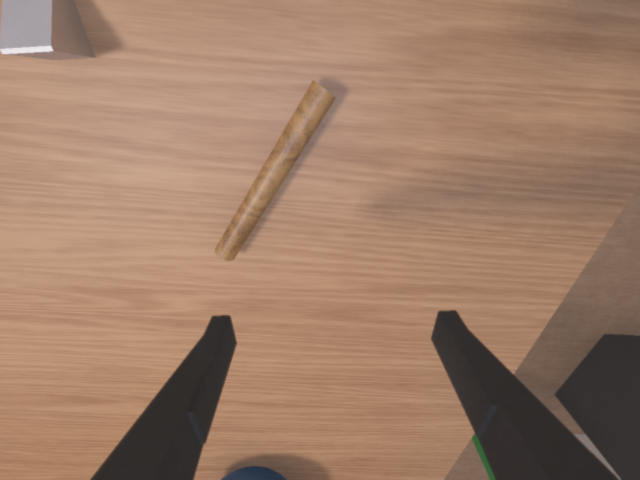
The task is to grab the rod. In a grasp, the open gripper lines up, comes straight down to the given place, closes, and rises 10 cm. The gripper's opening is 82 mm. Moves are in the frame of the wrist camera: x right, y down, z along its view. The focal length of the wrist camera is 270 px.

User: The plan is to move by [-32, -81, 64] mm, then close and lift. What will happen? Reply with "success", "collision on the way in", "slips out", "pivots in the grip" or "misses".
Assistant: slips out

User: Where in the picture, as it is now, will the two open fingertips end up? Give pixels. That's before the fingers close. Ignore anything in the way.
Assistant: [217, 171] and [343, 169]

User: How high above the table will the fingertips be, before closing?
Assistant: 11 mm

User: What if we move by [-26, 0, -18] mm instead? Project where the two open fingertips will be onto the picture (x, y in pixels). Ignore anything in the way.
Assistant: [142, 347] and [381, 341]

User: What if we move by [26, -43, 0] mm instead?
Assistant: [298, 225] and [497, 221]

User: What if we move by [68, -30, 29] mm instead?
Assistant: [384, 252] and [541, 249]
